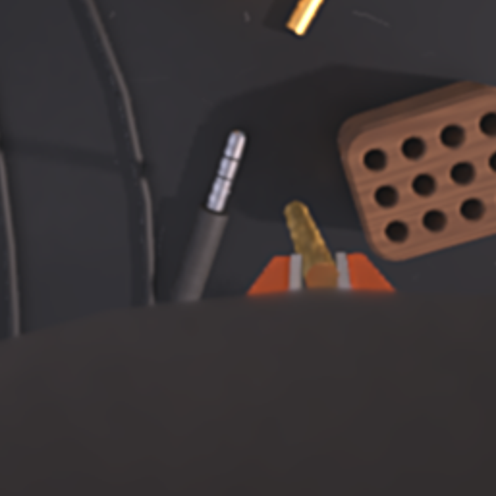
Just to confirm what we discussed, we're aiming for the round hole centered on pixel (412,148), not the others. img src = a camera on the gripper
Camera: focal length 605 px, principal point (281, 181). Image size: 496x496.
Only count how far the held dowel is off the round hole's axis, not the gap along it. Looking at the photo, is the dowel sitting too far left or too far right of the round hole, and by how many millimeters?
Too far left, 36 mm

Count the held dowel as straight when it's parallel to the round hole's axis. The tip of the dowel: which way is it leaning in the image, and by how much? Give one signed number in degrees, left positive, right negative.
5°

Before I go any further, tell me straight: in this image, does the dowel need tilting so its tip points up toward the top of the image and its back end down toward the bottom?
Yes

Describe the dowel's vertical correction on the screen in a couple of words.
Move it up

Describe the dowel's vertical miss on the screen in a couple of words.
Too far down
